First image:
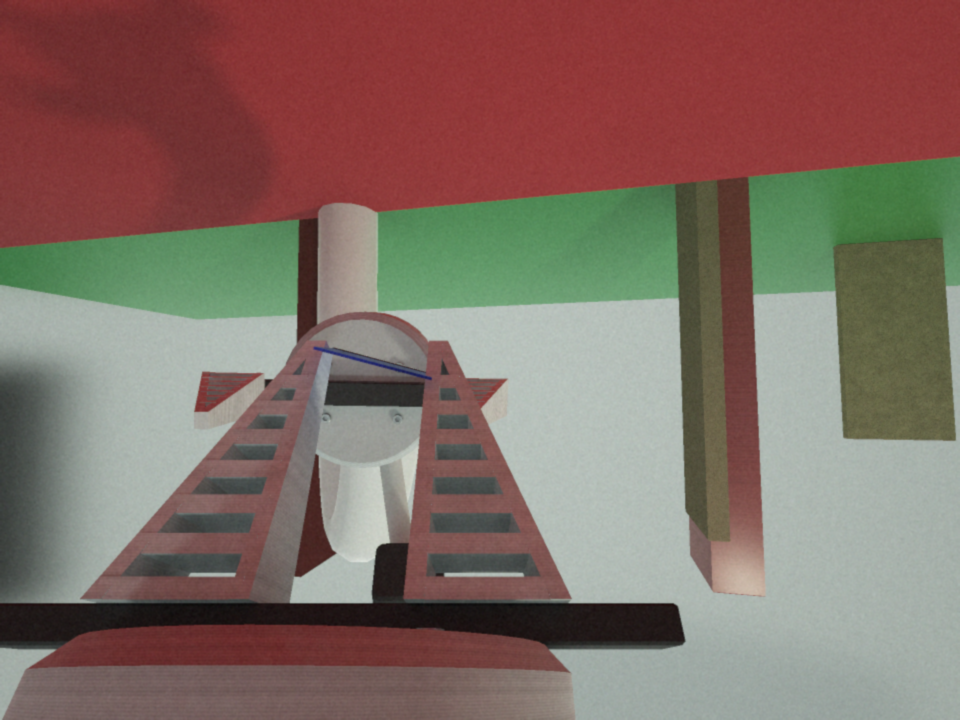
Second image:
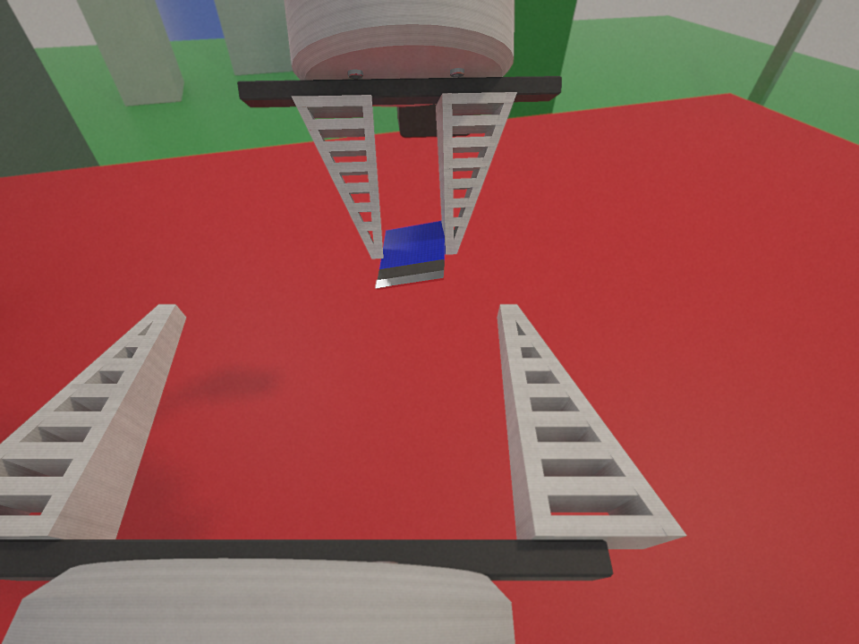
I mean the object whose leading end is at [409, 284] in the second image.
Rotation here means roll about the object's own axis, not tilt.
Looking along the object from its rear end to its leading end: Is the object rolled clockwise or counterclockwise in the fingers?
Clockwise

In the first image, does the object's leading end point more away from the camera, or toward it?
Away

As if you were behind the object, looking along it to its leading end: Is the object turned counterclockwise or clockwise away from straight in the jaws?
Clockwise

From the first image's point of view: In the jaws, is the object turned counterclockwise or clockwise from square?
Clockwise

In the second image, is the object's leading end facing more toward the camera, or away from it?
Toward
